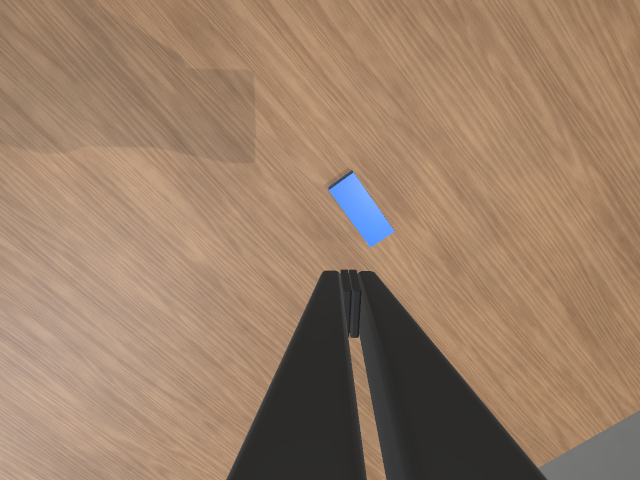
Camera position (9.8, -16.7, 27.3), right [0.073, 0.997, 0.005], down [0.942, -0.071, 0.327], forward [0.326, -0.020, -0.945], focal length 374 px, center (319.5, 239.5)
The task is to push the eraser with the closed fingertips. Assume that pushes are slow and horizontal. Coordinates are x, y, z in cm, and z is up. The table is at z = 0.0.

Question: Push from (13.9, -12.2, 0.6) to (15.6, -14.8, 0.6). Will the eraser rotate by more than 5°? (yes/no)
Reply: yes
